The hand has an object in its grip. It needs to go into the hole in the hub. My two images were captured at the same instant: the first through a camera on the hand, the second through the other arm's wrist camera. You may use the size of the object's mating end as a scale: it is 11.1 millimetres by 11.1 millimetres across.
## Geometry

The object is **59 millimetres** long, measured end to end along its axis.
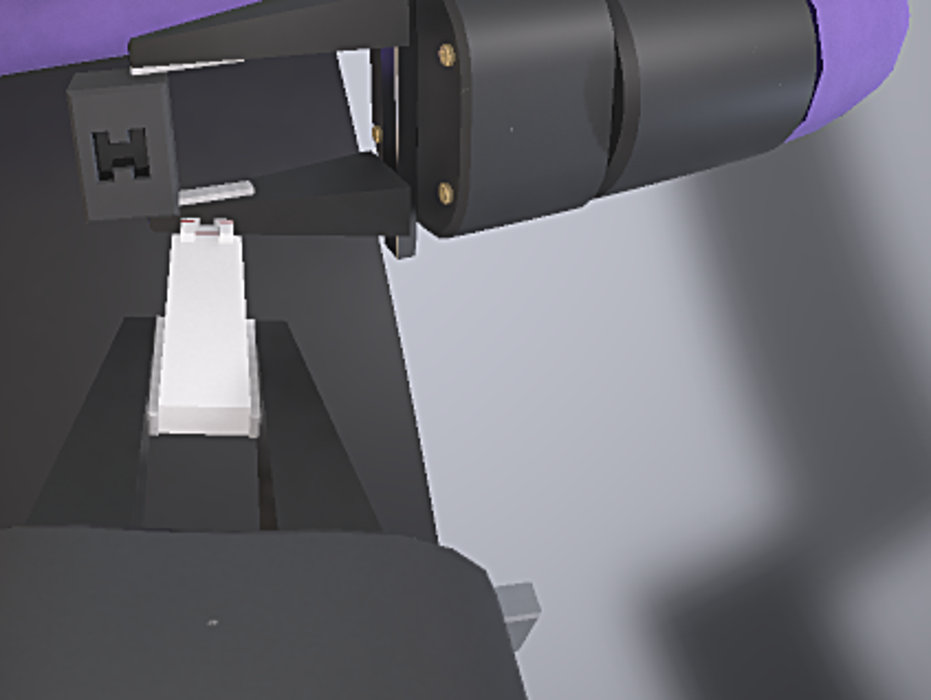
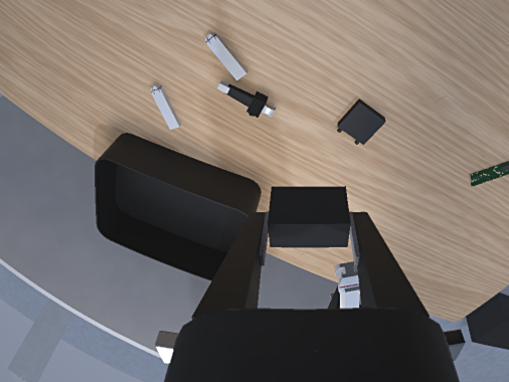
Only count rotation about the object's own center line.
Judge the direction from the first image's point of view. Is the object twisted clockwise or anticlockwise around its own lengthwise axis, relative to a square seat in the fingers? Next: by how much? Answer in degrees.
0°
